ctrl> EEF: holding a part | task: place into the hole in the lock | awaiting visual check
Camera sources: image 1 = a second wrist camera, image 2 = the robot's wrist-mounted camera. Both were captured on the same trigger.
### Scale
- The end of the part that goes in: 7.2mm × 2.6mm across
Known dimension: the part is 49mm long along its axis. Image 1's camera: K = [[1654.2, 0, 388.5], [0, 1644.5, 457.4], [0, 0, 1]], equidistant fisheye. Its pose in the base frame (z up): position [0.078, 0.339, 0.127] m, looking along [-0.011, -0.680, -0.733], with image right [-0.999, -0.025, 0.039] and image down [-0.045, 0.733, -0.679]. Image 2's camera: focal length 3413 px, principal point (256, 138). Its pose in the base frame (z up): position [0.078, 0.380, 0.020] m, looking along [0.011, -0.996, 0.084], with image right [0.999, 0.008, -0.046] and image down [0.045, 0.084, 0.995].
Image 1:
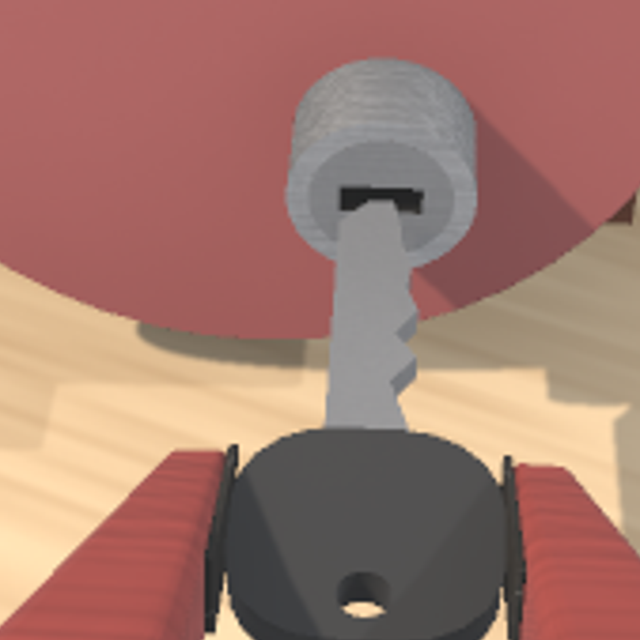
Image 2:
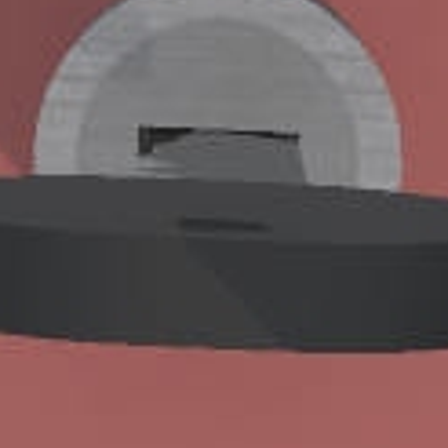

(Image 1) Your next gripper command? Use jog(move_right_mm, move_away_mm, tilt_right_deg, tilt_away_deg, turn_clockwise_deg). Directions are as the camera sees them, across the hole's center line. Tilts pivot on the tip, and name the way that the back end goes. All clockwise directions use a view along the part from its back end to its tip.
jog(-0.1, -0.1, 0, 0, 0)
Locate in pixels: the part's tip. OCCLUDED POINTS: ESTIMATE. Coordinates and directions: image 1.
(381, 212)
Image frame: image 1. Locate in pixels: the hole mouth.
(381, 199)
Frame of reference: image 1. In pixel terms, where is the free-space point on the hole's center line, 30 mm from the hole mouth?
(370, 439)
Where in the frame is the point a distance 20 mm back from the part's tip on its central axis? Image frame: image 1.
(374, 367)
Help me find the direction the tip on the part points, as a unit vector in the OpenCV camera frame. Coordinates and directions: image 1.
[0.03, -0.73, 0.68]
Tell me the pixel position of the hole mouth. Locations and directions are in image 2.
(217, 159)
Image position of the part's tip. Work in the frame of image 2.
(216, 160)
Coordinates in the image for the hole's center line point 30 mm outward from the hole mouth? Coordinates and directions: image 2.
(214, 231)
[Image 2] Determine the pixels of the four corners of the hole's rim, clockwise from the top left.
(138, 125), (299, 133), (297, 193), (136, 186)
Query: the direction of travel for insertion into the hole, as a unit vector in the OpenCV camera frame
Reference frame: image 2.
[-0.01, -0.08, 1.00]
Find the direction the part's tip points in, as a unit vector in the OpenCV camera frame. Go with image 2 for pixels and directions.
[-0.01, -0.08, 1.00]
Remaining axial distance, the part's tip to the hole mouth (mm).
2 mm
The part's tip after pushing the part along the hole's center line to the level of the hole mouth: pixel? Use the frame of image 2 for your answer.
(216, 157)
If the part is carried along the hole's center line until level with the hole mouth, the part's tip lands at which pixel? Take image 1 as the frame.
(381, 200)
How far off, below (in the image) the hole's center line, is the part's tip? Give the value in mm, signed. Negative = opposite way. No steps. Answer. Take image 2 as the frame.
0
